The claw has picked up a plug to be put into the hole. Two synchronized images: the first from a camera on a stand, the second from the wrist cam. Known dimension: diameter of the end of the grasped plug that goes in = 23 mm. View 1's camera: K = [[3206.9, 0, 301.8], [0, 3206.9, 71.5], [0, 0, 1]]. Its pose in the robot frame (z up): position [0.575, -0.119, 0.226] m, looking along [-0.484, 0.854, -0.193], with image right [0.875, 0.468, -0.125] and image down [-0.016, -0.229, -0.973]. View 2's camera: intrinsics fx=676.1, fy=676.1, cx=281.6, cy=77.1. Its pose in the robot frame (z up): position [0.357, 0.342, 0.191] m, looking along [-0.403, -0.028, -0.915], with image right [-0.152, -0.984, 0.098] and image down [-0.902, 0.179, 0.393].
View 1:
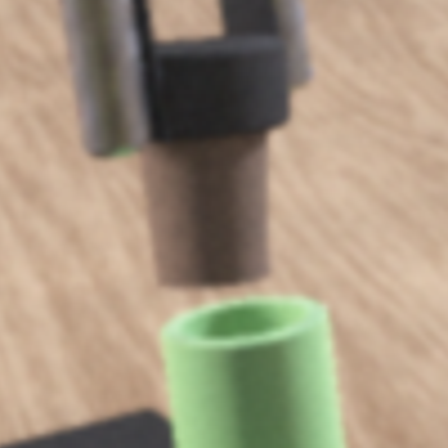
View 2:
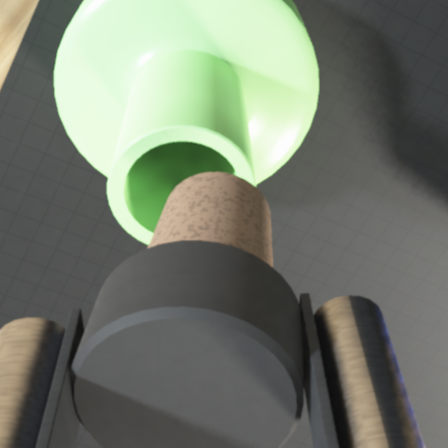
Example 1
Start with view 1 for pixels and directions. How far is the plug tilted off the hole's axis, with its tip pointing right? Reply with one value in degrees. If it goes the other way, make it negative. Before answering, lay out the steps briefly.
Tip at (213, 279)
30 mm back along its center line: (201, 113)
If it were straight, that would be at (191, 116)
The difference has a component of 10.4 px right
At about 5.63 px/mm, that's 10.4 / 5.63 = 1.8 mm
Its back end leans asin(1.8 / 30) = 3° that way, so its tip points left
Final answer: -3
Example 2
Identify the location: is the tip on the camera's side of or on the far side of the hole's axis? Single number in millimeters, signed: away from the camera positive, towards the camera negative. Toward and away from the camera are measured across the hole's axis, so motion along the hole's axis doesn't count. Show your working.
View 1: tip at (213, 279), hole at (243, 320)
View 2: tip at (217, 217), hole at (182, 191)
Let g be the gap along the axis, d the offset away from view 1's camera, and s the offset to the right in view 1
s ≈ -4.4 mm
In view 1 it looks 8.0 mm out along the axis: 0.96 g + 0.26 d = 8.0
In view 2 it looks 7.0 mm across the axis (right is positive): -0.68 d - 0.73 s = 7.0
Solving: g = 9.8 mm, d = -5.6 mm
Final answer: -5.6
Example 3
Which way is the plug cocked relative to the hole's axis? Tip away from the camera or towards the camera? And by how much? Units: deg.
6° towards
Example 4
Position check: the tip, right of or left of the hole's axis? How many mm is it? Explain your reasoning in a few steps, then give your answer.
Tip at (213, 279), hole at (243, 320)
Gap along the axis ≈ 9.8 mm
Pushed straight in, it lands at (220, 331)
Its miss has a component of 24.6 px left
Scale that way ≈ 5.55 px/mm
Offset = 24.6 / 5.55 = 4.4 mm
Final answer: 4.4 mm left
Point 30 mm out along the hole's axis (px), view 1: (222, 160)
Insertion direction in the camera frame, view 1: [0.12, 0.97, 0.19]
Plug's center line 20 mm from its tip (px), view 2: (205, 289)
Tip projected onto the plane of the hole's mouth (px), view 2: (217, 189)
